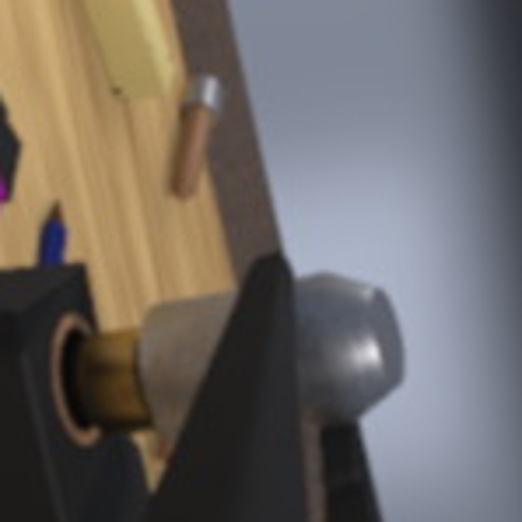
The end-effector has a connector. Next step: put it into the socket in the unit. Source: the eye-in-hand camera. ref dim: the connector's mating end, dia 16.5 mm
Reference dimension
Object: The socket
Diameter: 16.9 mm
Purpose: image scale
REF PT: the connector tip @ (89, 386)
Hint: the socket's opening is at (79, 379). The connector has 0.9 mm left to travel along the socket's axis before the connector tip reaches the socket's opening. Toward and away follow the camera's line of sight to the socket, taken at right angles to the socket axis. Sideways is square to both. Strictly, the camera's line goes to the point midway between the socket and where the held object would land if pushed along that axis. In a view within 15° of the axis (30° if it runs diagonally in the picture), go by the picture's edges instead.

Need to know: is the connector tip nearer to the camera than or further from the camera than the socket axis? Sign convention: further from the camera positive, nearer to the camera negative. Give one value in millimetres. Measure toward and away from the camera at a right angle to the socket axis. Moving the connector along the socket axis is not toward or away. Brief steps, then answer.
Tip at (89, 386), socket at (79, 379)
Gap along the axis ≈ 0.9 mm
Pushed straight in, it lands at (84, 386)
Its miss has a component of 3.5 px further from the camera
Scale that way ≈ 2.41 px/mm
Offset = 3.5 / 2.41 = 1.5 mm
Answer: 1.5

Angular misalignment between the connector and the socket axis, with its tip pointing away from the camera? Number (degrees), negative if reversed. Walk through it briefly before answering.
If it were straight, the connector would be seen about 69° from end-on
It's seen about 62° from end-on
Its rear end leans 69 - 62 = 7° nearer to the camera, so its tip points further from the camera
Answer: 7

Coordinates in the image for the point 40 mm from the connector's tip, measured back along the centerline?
(342, 345)

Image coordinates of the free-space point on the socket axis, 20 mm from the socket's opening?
(208, 368)

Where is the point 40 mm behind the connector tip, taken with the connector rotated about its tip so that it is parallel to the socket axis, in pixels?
(353, 357)
